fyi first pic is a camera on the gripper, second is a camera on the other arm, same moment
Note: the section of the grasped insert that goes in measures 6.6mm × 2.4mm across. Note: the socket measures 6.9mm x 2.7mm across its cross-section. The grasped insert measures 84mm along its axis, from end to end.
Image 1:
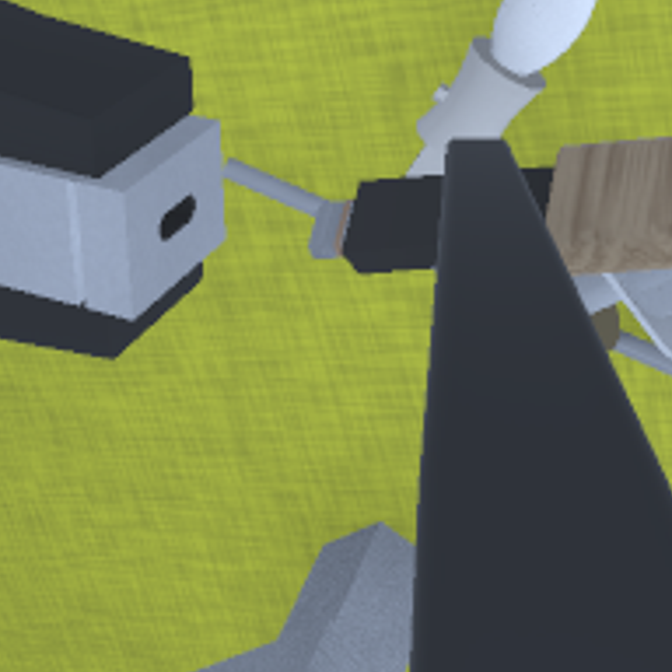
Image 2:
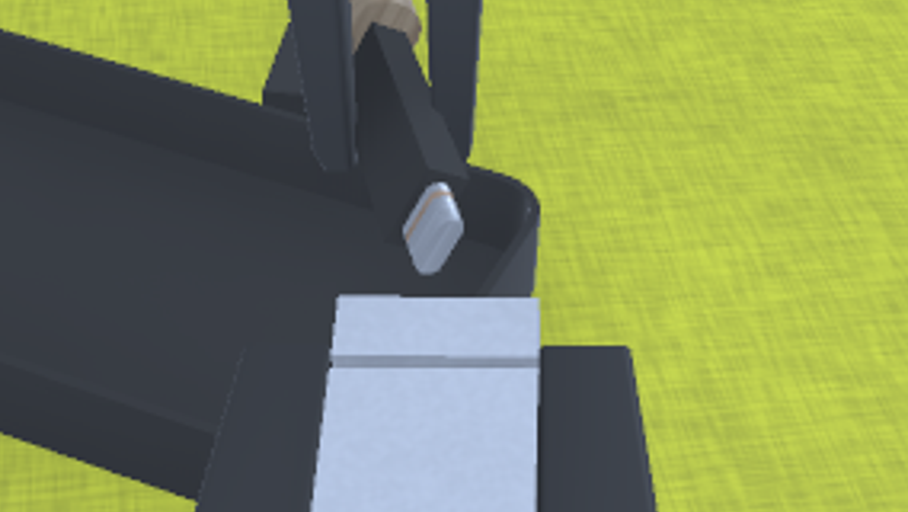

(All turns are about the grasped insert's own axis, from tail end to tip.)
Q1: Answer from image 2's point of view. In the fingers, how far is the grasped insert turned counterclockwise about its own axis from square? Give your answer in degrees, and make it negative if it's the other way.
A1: -31.3

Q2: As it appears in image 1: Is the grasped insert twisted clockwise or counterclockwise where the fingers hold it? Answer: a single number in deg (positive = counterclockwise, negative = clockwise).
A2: 31.3

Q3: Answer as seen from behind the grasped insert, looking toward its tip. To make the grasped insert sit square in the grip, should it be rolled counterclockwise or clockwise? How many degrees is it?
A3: Clockwise, 31.3°
